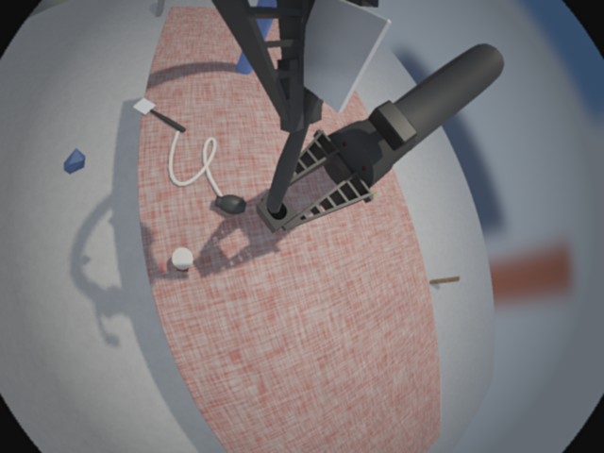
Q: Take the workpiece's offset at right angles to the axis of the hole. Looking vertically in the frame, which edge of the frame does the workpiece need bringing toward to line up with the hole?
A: The top edge
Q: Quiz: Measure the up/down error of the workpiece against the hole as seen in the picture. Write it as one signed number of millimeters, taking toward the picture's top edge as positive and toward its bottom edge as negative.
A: -5.0 mm
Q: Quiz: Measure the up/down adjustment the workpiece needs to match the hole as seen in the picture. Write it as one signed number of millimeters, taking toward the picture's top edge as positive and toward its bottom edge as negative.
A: +5.0 mm
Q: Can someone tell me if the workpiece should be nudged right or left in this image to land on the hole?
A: It should be nudged right.
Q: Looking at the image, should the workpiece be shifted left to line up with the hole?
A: No
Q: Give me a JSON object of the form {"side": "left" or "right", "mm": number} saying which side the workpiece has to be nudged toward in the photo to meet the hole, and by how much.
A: {"side": "right", "mm": 6.5}
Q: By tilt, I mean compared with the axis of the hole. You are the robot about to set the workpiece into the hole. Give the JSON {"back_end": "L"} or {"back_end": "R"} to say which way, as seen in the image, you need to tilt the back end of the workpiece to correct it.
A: {"back_end": "L"}
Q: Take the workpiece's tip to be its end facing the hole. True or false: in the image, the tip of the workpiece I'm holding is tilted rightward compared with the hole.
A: False
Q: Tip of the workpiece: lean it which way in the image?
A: Right
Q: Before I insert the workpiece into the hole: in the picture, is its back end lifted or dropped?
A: Lifted
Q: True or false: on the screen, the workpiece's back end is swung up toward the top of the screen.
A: True
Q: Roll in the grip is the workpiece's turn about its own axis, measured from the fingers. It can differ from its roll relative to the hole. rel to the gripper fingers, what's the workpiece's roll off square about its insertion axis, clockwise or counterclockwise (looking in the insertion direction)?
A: clockwise
